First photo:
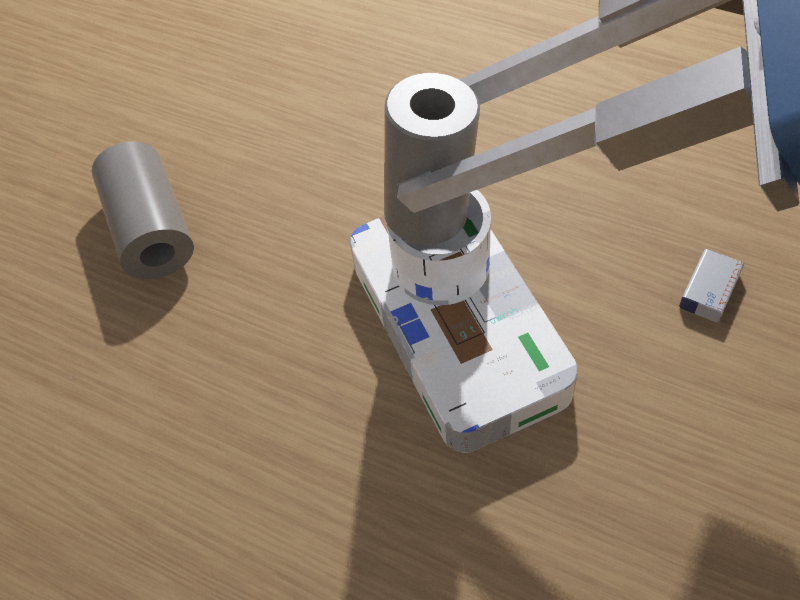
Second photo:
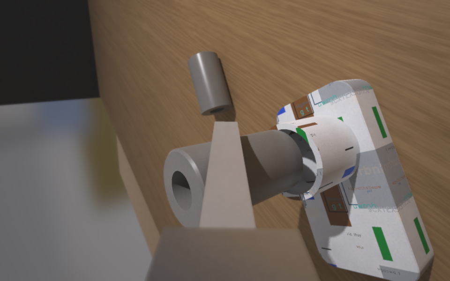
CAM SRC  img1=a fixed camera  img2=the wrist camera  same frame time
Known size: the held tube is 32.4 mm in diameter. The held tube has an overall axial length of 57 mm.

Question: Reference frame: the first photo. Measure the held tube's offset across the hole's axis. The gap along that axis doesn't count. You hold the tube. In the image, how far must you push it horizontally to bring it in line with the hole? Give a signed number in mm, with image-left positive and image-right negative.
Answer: -4.9 mm

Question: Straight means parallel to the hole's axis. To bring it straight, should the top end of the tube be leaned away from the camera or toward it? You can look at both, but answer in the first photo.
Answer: Lean it 2 degrees toward the camera.

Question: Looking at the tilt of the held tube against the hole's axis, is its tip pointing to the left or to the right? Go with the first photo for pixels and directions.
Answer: Left

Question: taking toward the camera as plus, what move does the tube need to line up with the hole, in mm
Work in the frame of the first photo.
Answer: +0.8 mm

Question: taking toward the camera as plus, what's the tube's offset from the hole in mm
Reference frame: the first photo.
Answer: -0.8 mm

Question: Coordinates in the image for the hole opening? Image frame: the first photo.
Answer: (438, 217)

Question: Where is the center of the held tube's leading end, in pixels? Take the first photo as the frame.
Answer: (425, 211)

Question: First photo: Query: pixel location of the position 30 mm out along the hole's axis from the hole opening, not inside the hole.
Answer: (435, 167)

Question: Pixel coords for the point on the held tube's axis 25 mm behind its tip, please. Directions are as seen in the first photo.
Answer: (428, 167)

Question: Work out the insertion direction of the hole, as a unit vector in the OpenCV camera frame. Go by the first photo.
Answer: [0.07, 0.53, 0.85]

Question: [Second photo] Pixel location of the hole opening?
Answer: (287, 162)

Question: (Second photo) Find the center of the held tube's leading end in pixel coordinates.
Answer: (276, 160)

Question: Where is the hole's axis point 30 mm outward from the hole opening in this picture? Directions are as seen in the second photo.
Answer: (242, 177)

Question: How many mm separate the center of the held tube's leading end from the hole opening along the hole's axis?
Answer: 3.2 mm

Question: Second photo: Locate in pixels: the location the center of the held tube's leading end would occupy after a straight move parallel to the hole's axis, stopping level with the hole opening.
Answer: (280, 158)

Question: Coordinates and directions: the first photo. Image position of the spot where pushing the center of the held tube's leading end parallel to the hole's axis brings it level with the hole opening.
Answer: (425, 216)

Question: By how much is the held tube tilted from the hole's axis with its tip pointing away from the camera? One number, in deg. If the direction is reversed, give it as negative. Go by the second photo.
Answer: +6

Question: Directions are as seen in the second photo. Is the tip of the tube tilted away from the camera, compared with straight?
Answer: Yes
